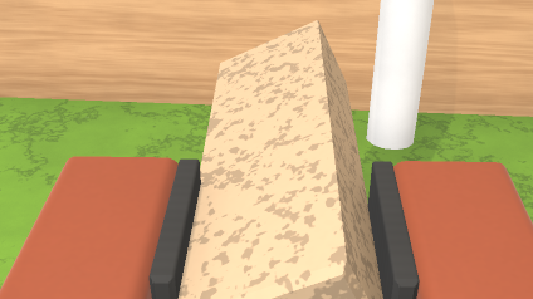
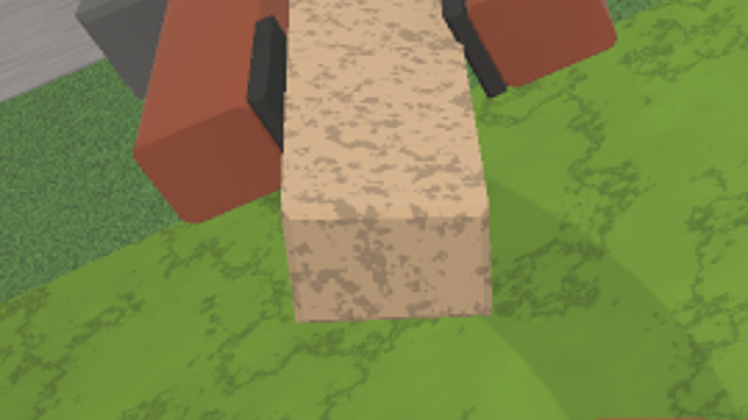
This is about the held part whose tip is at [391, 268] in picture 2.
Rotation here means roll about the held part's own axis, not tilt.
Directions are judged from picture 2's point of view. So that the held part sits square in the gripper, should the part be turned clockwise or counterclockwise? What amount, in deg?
26° counterclockwise
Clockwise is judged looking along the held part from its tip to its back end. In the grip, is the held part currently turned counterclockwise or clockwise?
Clockwise
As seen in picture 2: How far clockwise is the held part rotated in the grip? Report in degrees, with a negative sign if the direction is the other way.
+26
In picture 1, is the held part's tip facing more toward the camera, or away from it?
Away
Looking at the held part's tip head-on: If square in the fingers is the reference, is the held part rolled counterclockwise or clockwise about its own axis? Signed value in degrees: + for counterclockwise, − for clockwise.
-26
